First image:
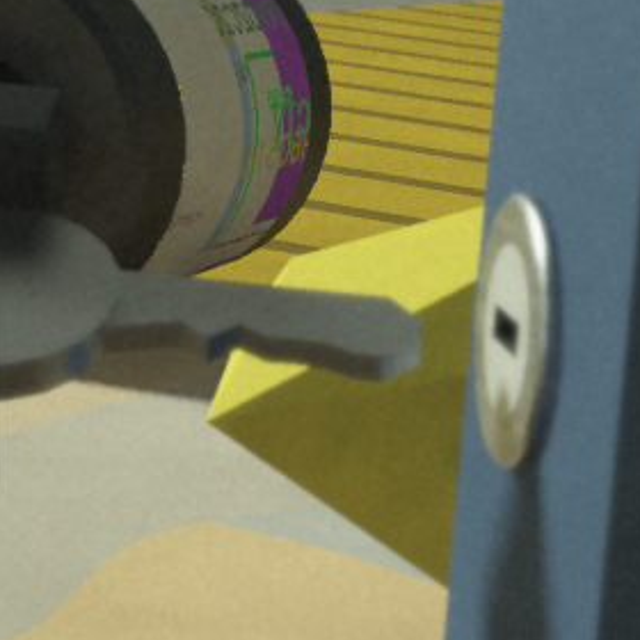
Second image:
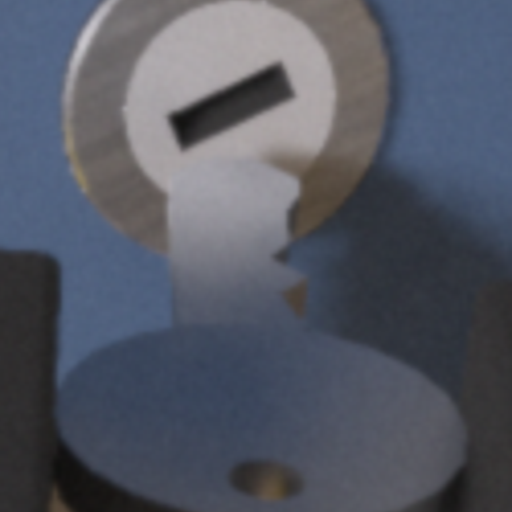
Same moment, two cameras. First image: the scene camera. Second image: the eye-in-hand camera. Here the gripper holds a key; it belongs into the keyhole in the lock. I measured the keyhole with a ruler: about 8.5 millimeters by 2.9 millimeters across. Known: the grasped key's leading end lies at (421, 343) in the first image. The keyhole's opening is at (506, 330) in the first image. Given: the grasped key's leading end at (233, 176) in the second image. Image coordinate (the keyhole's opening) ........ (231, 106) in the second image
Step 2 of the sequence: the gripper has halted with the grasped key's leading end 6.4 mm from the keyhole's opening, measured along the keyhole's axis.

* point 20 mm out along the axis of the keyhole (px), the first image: (261, 320)
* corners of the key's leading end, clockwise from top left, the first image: (423, 321), (421, 346), (418, 365), (420, 339)
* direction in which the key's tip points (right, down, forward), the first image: [0.99, 0.10, 0.05]
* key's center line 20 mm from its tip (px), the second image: (246, 316)
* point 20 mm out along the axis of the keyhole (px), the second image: (319, 204)
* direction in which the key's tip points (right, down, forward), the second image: [-0.03, -0.48, 0.88]
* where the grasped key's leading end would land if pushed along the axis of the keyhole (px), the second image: (208, 145)
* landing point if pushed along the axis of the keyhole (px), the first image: (497, 346)
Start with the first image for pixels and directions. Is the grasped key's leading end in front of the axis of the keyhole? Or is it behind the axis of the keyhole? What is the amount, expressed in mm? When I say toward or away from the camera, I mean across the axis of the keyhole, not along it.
2.7 mm behind
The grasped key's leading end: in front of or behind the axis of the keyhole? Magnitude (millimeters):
2.7 mm behind
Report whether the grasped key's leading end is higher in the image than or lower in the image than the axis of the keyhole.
lower
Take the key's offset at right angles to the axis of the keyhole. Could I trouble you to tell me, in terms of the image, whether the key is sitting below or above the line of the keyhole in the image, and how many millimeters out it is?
Below, 1.3 mm
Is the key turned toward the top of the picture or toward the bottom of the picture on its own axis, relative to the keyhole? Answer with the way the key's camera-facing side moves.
down
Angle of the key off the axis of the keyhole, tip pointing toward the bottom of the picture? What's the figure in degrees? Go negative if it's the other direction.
3
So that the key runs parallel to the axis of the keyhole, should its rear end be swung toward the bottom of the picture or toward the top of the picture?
down
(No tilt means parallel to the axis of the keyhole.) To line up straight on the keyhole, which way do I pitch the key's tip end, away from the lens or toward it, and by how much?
Away from the lens, 14°
